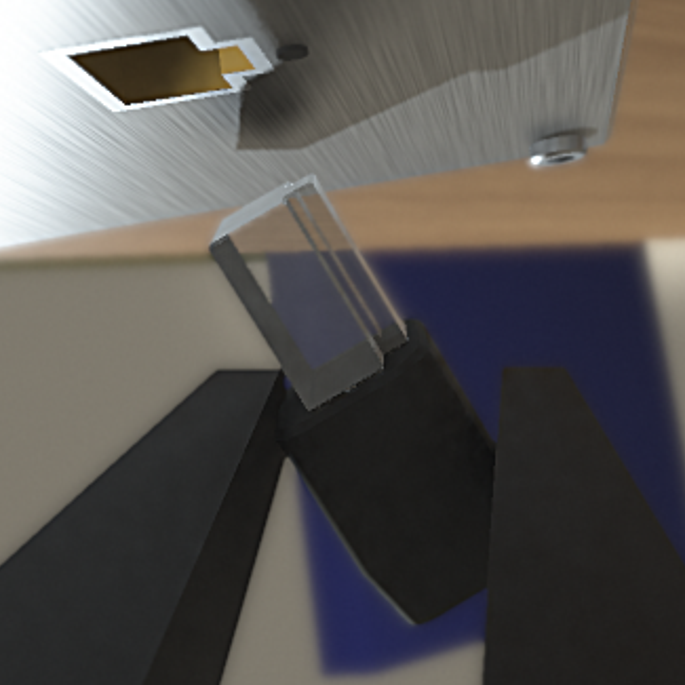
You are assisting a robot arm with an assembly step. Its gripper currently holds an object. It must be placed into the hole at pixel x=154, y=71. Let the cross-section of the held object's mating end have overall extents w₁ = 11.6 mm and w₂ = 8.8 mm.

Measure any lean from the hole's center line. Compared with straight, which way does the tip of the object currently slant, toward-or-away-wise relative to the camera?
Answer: Toward the camera
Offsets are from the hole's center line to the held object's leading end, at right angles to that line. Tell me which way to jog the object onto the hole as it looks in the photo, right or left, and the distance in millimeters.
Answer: Left, 5.2 millimeters
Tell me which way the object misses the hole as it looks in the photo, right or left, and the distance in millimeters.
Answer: Right, 5.2 millimeters
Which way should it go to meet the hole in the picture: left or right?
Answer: Left
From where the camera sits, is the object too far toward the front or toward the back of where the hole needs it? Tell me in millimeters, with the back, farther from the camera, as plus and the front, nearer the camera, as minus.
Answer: +23.5 mm
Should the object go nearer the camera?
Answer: Yes
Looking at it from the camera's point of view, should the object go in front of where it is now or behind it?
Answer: front
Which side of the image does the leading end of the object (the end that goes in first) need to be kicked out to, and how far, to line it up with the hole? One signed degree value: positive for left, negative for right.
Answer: -24°
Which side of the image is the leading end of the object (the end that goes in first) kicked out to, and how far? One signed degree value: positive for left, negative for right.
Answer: 24°
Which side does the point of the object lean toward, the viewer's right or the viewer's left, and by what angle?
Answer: The viewer's left, 24°
